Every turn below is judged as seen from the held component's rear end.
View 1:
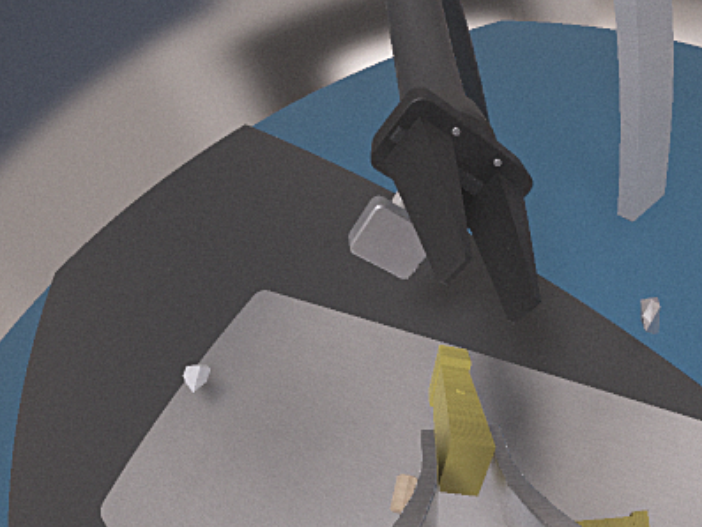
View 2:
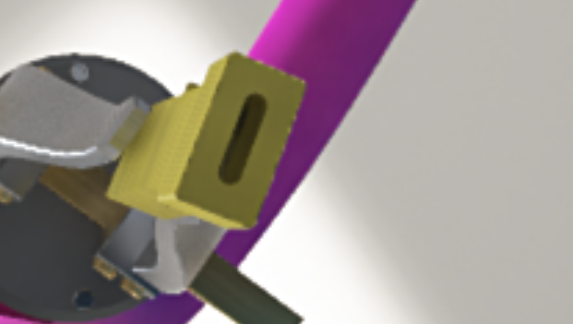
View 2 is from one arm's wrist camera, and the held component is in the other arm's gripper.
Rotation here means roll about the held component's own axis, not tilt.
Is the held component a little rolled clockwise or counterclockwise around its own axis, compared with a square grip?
Clockwise
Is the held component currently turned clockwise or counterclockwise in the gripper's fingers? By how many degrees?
Clockwise, 14°
